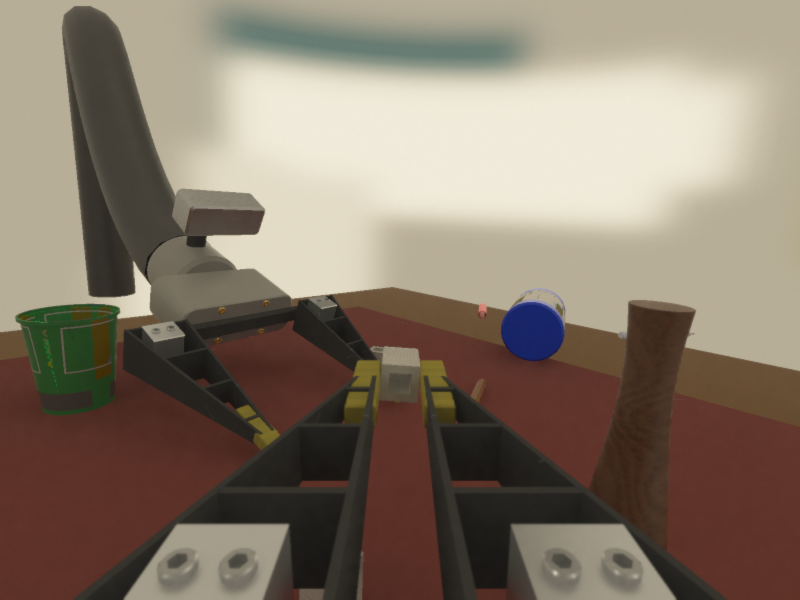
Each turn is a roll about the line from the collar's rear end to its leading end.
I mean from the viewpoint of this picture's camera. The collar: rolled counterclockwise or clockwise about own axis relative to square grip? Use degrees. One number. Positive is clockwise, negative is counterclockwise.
4
